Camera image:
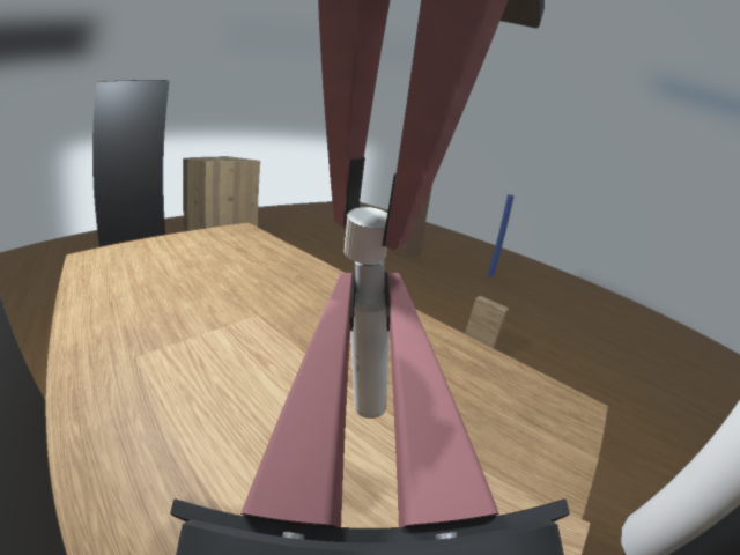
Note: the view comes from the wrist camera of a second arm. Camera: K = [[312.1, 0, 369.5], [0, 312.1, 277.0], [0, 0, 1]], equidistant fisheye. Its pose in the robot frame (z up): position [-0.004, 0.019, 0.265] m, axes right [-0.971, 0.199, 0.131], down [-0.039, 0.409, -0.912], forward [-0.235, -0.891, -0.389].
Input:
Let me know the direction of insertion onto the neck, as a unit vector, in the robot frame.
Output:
[-0.13, 0.03, -0.99]

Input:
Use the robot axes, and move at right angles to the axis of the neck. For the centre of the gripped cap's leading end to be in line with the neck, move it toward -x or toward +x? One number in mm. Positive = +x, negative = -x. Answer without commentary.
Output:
-2.9

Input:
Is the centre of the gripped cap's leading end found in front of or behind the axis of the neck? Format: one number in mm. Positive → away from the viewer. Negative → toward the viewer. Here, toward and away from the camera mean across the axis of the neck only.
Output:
-4.2

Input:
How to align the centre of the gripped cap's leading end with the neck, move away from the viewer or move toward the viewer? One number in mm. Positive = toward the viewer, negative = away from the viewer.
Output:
-4.2

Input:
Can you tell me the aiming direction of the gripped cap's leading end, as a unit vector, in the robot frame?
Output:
[-0.05, -0.24, -0.97]

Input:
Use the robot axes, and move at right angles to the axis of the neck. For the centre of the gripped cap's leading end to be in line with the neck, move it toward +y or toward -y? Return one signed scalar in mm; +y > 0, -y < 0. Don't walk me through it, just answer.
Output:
-3.7

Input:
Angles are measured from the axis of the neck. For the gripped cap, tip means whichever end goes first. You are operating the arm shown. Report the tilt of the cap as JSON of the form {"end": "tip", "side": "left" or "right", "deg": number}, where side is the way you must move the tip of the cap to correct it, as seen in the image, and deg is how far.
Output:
{"end": "tip", "side": "right", "deg": 7.3}

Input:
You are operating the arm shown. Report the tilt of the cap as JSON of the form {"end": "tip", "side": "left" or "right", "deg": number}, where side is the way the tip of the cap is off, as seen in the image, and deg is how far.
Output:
{"end": "tip", "side": "left", "deg": 7.3}

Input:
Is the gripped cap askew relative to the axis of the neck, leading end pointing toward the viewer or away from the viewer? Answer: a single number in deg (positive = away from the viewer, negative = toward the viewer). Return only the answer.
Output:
14.3
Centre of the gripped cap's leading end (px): [365, 252]
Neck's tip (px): [369, 260]
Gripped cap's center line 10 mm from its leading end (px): [367, 234]
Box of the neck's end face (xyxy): [355, 256, 384, 266]
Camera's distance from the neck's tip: 15.5 cm
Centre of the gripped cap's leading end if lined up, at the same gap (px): [369, 249]
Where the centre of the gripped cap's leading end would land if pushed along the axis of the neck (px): [365, 263]
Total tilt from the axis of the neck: 16.0 deg
